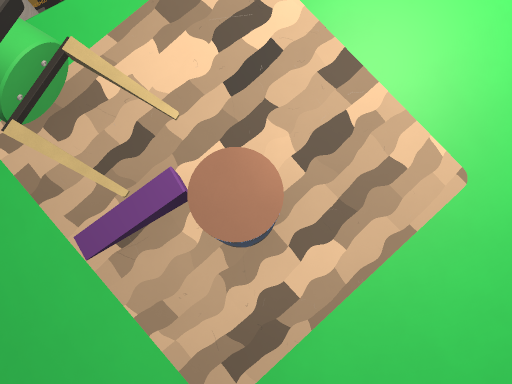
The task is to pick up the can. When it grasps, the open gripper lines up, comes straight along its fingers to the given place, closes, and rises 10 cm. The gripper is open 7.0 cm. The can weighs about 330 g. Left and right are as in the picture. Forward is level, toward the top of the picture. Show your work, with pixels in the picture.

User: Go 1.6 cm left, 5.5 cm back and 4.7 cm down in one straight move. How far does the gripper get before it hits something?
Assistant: Path of the gripper's tip: (152, 155) to (144, 226)
Height above the table: 6.1 cm to 1.4 cm
After 3.3 cm, the body of the gripper hits the table at (54, 131).
Answer: About 3.3 cm
